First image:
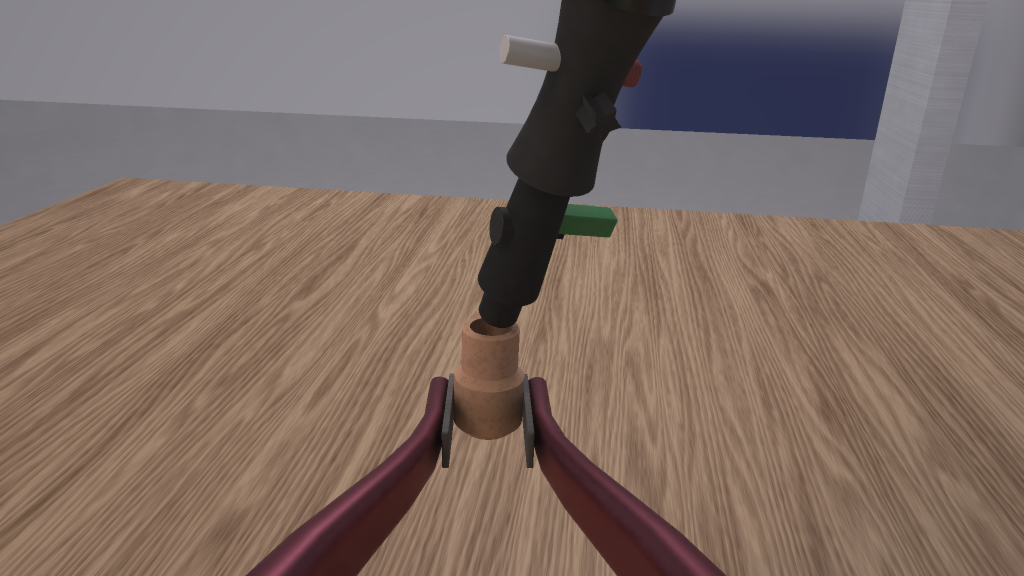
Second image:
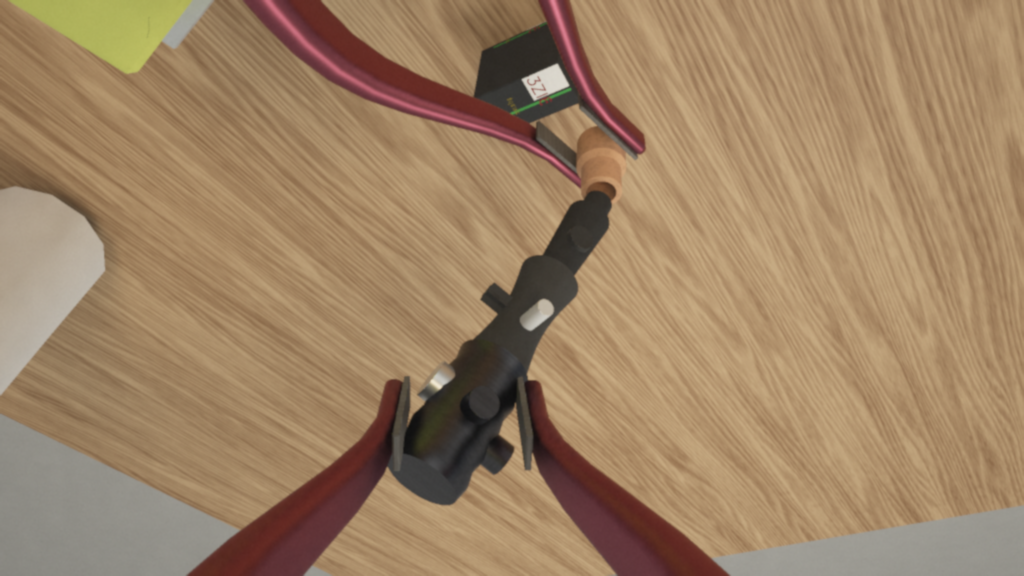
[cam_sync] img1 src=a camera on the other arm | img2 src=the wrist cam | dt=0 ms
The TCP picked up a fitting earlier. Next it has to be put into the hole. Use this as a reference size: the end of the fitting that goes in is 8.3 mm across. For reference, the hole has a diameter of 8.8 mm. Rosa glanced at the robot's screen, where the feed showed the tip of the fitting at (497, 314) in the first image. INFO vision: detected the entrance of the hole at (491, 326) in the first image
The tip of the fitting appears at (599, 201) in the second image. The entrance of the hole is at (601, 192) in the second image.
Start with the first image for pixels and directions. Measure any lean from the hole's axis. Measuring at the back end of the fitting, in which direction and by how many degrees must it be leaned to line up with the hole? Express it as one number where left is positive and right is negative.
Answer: +13°
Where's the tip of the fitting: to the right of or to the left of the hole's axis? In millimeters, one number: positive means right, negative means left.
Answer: 1.3
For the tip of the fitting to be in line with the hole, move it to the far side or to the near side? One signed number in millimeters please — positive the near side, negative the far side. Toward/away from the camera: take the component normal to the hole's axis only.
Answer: 0.6
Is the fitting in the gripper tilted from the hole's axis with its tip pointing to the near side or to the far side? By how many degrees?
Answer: 18° to the far side
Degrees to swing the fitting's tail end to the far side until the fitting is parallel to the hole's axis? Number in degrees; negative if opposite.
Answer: 18
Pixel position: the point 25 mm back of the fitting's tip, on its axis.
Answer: (533, 218)
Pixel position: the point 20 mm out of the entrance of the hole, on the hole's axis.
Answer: (494, 234)
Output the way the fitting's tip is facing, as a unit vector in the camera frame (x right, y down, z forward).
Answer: [-0.27, 0.74, 0.62]
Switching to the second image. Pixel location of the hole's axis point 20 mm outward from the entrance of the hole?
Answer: (601, 241)
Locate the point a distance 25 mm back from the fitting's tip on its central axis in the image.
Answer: (565, 254)
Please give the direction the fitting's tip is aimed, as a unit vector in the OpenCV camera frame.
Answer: [0.44, -0.64, 0.63]
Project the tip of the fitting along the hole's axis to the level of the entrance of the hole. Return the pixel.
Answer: (599, 195)
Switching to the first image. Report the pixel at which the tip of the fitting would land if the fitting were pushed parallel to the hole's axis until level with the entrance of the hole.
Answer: (497, 325)
